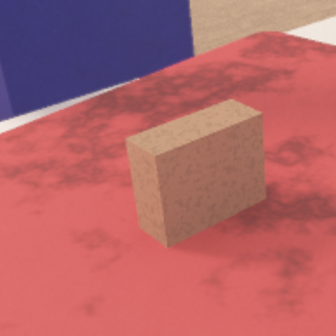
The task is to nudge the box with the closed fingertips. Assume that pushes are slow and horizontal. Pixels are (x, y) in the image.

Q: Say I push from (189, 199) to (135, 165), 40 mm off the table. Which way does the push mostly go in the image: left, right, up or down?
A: left

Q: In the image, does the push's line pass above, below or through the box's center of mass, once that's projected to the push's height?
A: Below it

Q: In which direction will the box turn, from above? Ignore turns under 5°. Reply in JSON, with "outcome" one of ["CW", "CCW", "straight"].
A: {"outcome": "CW"}
